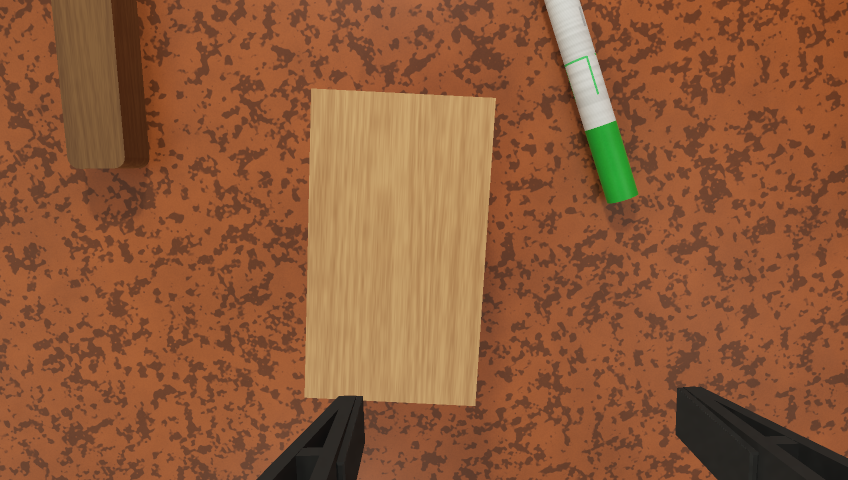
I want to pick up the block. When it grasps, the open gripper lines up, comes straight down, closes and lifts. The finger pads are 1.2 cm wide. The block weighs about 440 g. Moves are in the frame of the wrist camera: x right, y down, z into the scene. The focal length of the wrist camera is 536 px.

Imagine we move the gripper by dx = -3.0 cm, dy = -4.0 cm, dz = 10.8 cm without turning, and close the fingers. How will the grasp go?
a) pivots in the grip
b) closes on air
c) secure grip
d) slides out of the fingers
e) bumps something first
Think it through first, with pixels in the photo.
Open fingertips: (322, 249) and (493, 244)
Their height above the table: 5.6 cm
Way in: clear.
The fingers overlap it by 4.3 cm from their tips.
Width at the pads: 6.5 cm
Once gripped, the pads press on it head-on.
Weight: about 440 g
Center of mass: (402, 236), 0.4 cm horizontally from the middle of where it's gripped
The pads can hold that.
Answer: c

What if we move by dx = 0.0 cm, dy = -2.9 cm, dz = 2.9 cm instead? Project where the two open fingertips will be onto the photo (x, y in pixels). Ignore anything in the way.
(373, 288) and (628, 281)
